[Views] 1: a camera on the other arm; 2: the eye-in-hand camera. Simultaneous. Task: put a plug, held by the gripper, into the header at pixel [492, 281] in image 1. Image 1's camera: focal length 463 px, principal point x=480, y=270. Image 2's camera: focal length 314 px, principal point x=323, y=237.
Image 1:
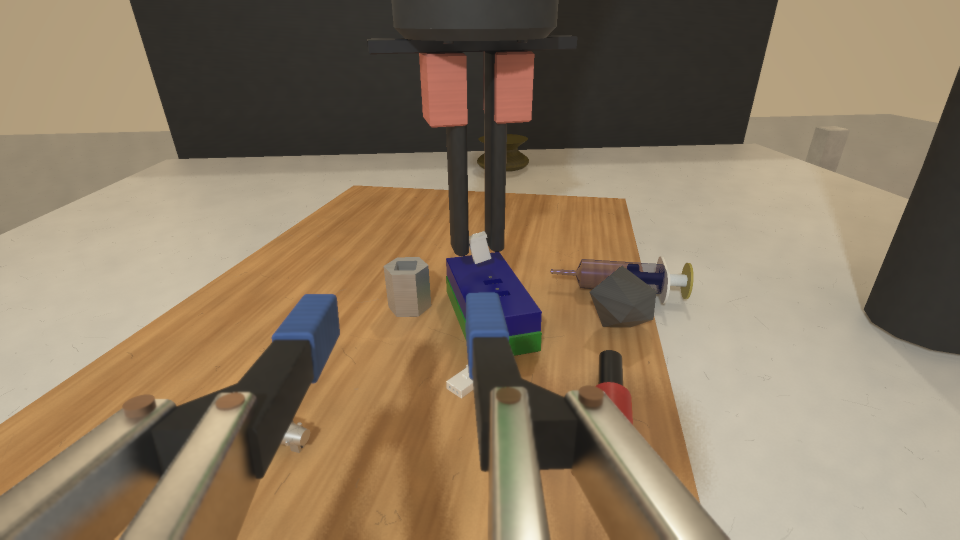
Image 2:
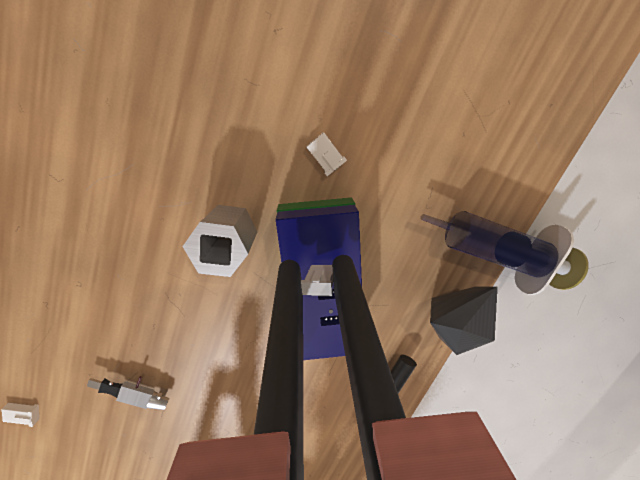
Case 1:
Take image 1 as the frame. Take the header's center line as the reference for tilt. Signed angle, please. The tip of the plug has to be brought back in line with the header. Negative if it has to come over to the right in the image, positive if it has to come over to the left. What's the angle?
13.0°

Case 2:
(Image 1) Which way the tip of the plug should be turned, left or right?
It should be turned to the left.

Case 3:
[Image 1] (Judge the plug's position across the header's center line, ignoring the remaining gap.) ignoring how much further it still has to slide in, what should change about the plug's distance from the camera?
make it closer

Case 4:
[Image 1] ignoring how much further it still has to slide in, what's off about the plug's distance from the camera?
it's too far

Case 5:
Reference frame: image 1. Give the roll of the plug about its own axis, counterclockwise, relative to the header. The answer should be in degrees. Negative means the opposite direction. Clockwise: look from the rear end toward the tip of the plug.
-0.4

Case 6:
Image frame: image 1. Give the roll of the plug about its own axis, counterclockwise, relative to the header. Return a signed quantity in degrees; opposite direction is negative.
-0.4

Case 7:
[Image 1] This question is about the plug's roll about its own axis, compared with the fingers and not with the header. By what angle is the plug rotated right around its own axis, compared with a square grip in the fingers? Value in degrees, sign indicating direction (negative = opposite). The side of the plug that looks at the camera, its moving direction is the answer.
0.0
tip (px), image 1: x=482, y=260
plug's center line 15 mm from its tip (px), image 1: x=476, y=238
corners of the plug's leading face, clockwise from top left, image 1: x=473, y=261, x=489, y=255, x=491, y=258, x=475, y=264
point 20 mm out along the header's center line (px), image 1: x=492, y=250
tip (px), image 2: x=323, y=269
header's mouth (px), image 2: x=329, y=294
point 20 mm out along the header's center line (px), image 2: x=333, y=319
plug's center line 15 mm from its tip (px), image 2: x=316, y=286
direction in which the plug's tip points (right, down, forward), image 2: [0.17, -0.35, 0.92]
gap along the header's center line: 0.67 cm
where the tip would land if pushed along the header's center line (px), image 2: x=322, y=263
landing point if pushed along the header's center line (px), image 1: x=482, y=269
